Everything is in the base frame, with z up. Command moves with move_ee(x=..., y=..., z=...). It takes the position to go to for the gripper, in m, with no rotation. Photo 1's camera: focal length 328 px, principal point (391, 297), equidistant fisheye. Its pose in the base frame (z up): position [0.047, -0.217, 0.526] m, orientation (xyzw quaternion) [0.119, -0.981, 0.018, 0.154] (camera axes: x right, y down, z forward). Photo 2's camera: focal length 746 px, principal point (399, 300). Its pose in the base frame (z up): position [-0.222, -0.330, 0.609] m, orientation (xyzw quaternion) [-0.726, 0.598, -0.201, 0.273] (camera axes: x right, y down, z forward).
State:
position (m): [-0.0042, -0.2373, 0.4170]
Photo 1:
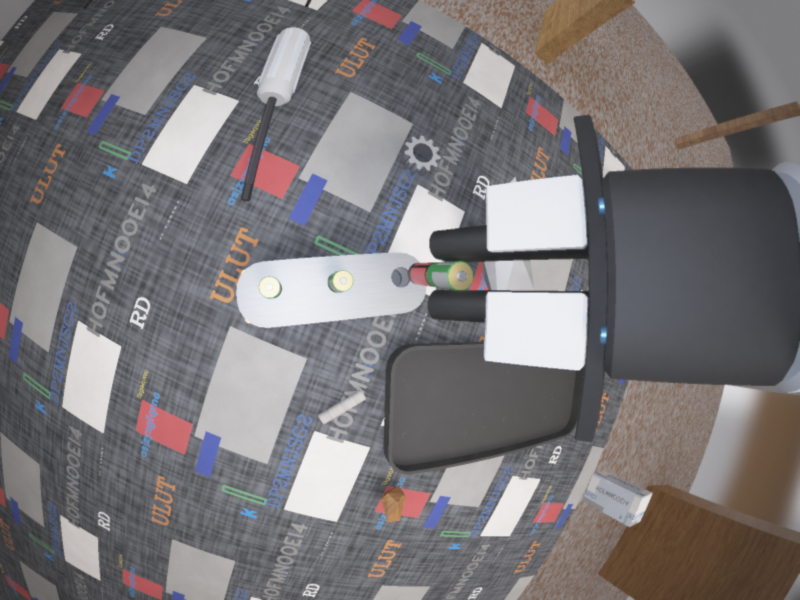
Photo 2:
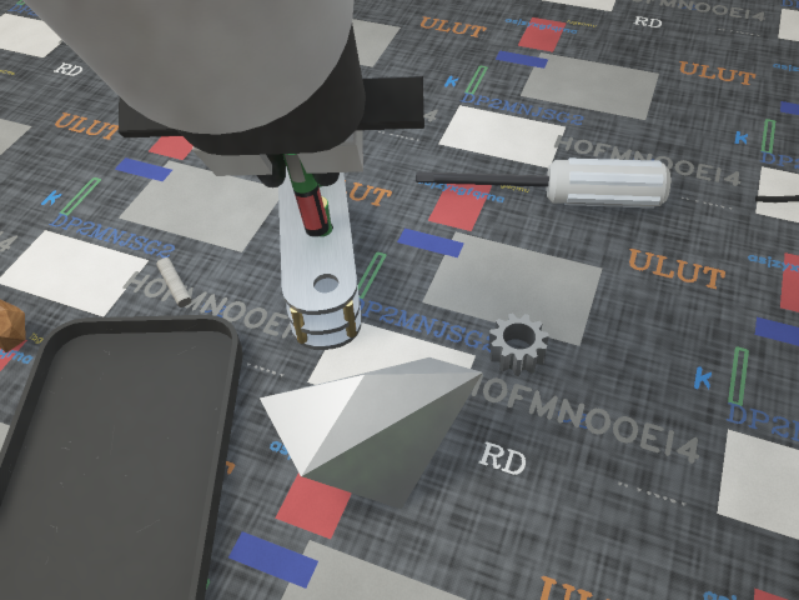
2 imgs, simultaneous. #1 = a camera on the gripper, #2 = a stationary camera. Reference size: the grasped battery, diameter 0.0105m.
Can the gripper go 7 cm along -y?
move_ee(x=-0.0042, y=-0.3073, z=0.4170)
